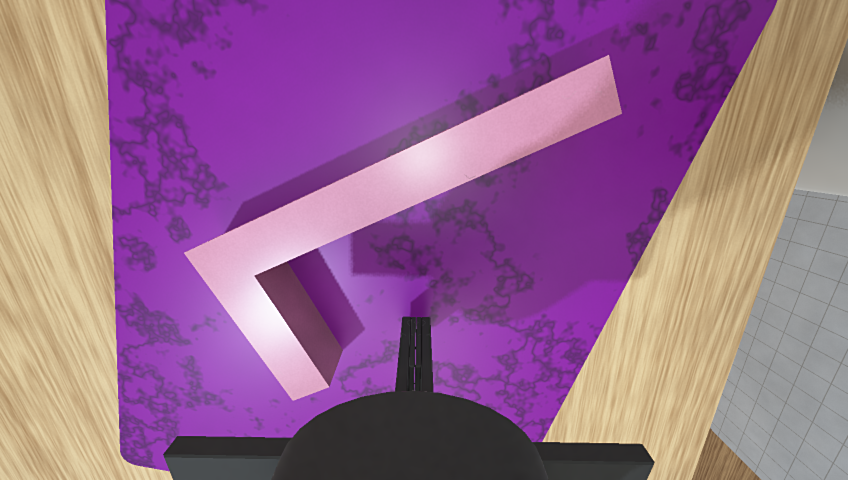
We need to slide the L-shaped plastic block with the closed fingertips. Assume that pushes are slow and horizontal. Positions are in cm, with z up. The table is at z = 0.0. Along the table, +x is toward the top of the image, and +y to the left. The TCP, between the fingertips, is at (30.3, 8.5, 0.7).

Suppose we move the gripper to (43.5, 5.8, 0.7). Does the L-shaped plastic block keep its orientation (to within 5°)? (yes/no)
no

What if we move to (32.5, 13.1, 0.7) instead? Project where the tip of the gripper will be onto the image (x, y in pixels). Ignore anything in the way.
(317, 287)

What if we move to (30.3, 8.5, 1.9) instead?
(415, 343)

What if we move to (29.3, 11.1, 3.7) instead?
(351, 393)

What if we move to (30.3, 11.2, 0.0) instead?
(363, 320)
